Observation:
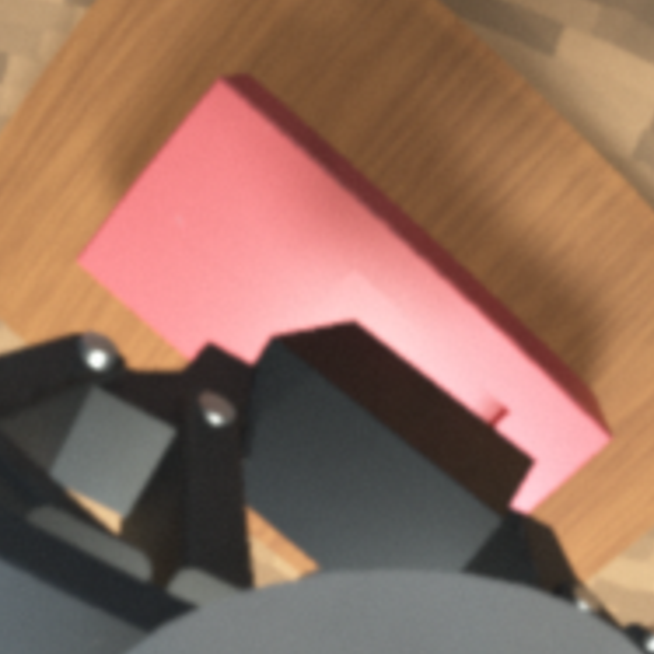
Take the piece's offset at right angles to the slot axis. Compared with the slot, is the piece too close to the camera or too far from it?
Too close
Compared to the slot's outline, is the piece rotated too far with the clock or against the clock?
against
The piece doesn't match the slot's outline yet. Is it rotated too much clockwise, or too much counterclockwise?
It's rotated too much counterclockwise.
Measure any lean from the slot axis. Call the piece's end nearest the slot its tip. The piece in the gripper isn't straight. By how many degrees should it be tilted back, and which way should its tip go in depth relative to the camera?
11.1°, tip toward the camera
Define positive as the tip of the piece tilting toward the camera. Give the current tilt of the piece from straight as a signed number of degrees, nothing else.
-11.1
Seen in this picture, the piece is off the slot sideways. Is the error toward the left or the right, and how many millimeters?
Toward the right, 5 mm
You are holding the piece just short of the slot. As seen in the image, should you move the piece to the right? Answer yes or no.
No
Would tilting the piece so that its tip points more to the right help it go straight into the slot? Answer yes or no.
no
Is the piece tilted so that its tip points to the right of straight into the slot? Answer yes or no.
yes
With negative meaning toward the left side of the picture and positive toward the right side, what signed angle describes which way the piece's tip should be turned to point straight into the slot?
-14.9°
